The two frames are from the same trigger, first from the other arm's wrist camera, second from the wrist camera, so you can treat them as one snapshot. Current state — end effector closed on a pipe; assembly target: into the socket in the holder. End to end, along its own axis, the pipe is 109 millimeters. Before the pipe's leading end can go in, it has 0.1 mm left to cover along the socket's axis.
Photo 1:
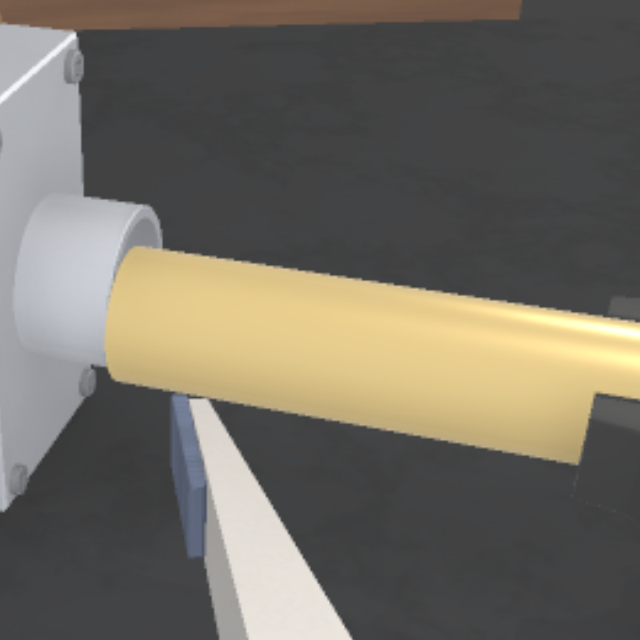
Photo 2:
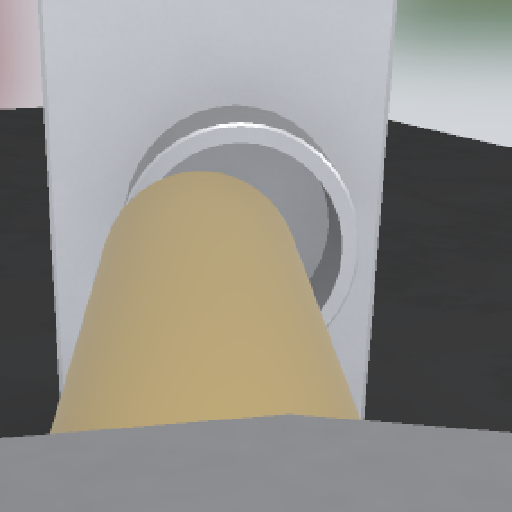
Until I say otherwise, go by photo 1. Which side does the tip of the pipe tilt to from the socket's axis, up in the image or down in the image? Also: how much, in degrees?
0°
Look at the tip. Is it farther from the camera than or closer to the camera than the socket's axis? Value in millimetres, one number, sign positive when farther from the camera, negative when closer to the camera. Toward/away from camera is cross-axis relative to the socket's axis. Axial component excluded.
-3
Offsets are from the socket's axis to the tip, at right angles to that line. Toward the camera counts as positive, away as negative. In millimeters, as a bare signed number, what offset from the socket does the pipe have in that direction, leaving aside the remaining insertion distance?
3
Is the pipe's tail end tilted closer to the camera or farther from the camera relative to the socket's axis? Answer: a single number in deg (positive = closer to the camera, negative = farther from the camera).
0
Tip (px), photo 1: (128, 314)
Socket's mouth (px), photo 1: (136, 289)
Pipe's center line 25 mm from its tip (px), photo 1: (241, 333)
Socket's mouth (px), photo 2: (238, 252)
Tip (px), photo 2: (199, 274)
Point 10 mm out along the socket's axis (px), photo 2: (241, 269)
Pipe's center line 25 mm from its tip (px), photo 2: (201, 322)
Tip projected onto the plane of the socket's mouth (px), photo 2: (199, 274)
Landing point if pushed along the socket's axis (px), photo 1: (128, 314)
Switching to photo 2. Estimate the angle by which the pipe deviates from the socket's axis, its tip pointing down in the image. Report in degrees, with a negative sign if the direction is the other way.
0
